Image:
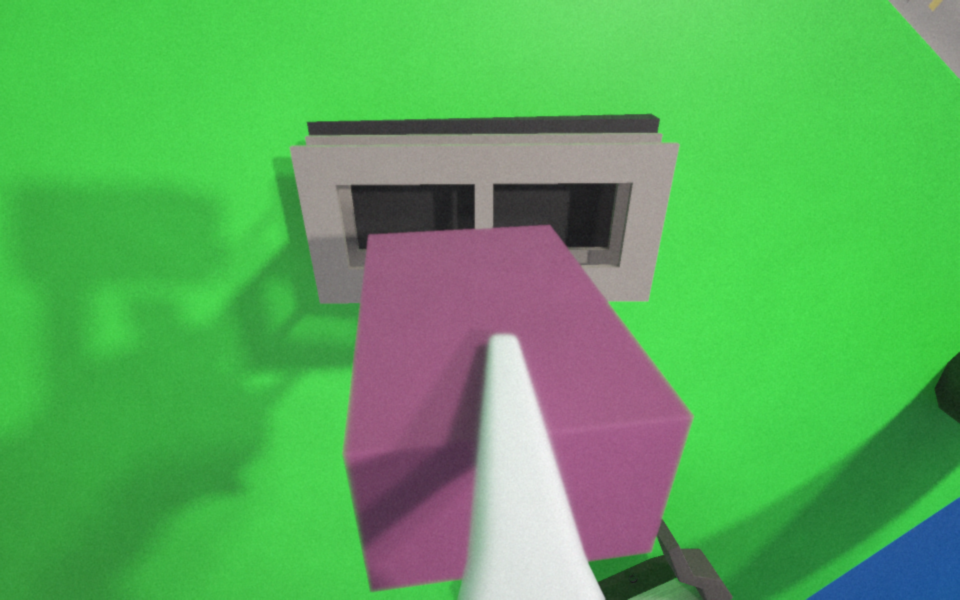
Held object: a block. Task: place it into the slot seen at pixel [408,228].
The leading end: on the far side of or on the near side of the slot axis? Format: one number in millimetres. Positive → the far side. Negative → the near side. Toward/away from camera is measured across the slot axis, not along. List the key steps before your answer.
Leading end at [462, 282], slot at [408, 228]
Gap along the axis ≈ 46.4 mm
Pushed straight in, it lands at [465, 220]
Its miss has a component of 19.3 px to the near side
Scale that way ≈ 2.73 px/mm
Offset = 19.3 / 2.73 = 7.1 mm
=> -7.1
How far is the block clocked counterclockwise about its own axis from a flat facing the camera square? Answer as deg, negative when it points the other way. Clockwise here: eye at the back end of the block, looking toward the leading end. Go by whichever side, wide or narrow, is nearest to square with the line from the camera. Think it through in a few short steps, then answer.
Across its leading end, its midline runs from [375, 288] to [545, 277]
Square to the camera, that would run from [378, 304] to [544, 261]
So it's rolled about 12° clockwise
=> -12
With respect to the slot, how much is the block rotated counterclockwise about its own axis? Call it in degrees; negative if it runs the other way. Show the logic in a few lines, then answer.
Across its leading end, its midline runs from [375, 288] to [545, 277]
Matched to the slot, that would run from [375, 289] to [545, 276]
So it's rolled about 0°
=> 0
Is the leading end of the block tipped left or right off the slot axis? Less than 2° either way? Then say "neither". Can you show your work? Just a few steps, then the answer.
Leading end at [462, 282]
30 mm back along its center line: [479, 349]
If it were straight, that would be at [458, 349]
The difference has a component of 20.3 px right
At about 4.76 px/mm, that's 20.3 / 4.76 = 4.3 mm
Its back end leans asin(4.3 / 30) = 8° that way, so its leading end points left
=> left
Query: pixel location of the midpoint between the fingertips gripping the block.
[499, 417]
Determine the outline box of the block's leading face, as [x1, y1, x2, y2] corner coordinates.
[368, 224, 549, 336]
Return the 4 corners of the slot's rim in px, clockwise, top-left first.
[335, 184], [474, 183], [475, 268], [348, 269]
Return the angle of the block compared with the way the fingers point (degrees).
8°
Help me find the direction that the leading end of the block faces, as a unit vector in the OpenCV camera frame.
[-0.14, -0.51, 0.85]
